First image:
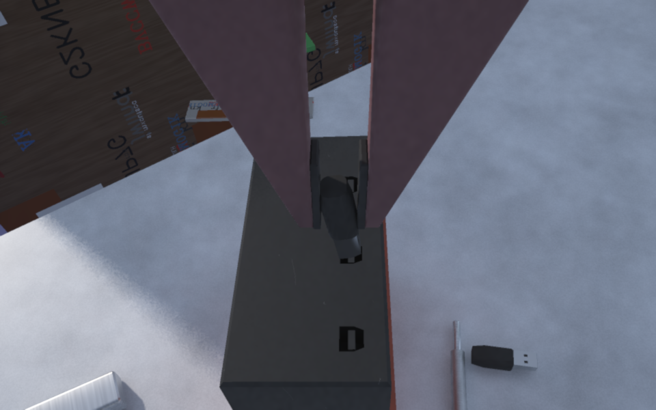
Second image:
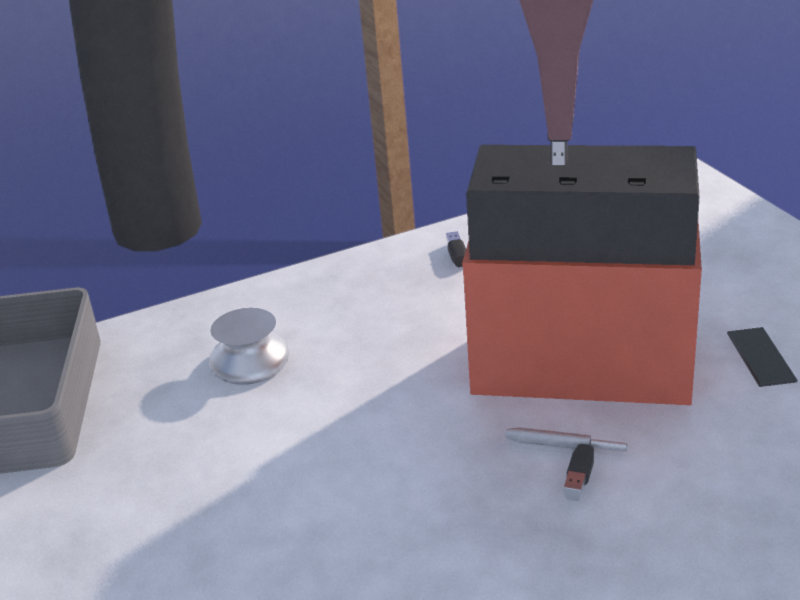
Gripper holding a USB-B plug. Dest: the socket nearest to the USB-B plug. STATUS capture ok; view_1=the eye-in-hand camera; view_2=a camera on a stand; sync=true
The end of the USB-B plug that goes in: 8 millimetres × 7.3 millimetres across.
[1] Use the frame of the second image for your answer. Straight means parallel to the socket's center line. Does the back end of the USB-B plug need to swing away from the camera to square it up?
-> No
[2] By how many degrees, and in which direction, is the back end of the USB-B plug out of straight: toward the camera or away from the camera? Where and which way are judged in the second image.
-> 7.2°, away from the camera
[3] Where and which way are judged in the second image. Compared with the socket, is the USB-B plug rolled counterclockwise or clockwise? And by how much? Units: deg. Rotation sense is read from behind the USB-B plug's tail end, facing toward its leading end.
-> counterclockwise, 0.5°
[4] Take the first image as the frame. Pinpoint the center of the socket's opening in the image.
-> [351, 253]
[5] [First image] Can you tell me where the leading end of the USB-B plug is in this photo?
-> [350, 248]
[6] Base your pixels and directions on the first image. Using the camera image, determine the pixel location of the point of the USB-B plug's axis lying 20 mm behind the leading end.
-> [340, 211]
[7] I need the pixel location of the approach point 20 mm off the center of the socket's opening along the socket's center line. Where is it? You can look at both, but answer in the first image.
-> [349, 219]
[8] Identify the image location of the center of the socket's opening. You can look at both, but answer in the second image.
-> [567, 181]
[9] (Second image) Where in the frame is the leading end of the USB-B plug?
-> [558, 163]
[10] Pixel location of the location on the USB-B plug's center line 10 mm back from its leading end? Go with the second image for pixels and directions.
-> [558, 142]
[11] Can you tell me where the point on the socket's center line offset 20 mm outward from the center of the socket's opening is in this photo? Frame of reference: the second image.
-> [567, 142]
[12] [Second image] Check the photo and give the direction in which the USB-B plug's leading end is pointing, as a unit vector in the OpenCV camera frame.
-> [0.06, 0.90, 0.44]
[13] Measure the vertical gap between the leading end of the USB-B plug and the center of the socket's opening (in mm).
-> 9 mm
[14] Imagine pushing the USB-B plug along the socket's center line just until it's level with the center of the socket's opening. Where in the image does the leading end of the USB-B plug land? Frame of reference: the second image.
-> [558, 180]
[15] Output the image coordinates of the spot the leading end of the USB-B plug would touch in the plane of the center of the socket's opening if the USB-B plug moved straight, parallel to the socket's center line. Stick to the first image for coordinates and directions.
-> [350, 263]
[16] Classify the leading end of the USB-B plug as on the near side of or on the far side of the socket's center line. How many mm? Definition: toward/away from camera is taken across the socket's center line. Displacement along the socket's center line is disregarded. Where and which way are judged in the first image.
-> near side, 4 mm
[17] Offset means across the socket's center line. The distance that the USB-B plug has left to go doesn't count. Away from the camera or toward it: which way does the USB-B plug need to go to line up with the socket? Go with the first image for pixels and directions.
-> away
